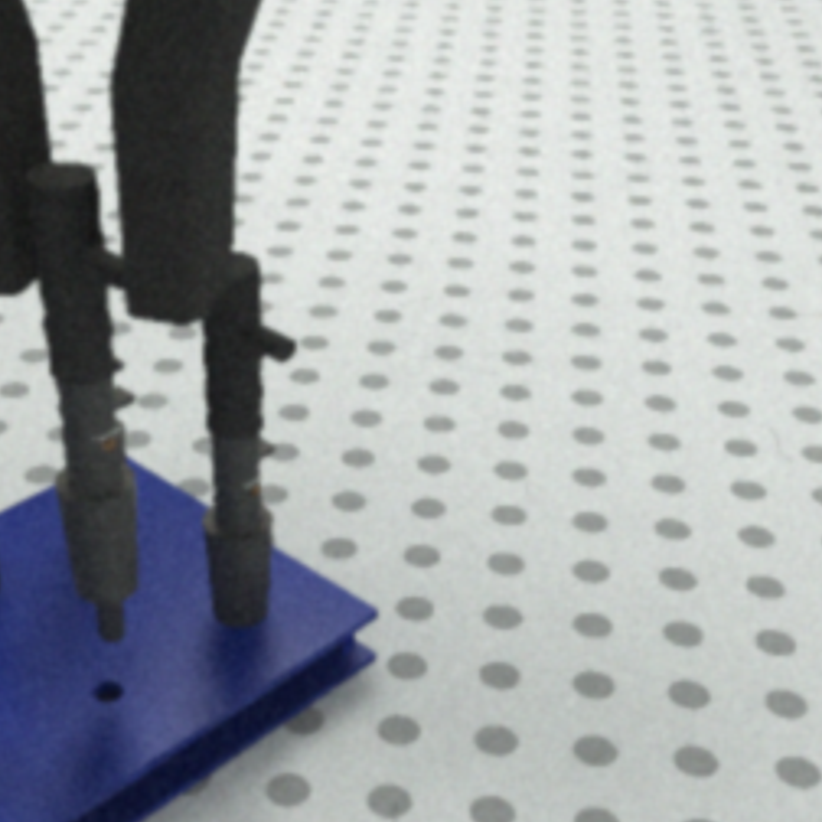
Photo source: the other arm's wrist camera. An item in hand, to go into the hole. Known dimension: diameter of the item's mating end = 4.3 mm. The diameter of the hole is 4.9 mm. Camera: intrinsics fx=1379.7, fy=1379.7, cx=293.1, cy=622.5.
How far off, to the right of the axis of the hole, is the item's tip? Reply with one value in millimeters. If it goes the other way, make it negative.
1.7

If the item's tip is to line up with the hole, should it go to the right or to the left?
Left

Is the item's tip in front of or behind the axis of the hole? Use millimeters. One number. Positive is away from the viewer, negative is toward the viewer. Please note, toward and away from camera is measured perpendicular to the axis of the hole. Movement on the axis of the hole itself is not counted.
1.1
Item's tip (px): (112, 634)
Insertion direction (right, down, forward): [0.00, 0.77, 0.64]
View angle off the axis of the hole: 48°
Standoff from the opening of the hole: 11.0 mm
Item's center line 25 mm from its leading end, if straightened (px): (97, 503)
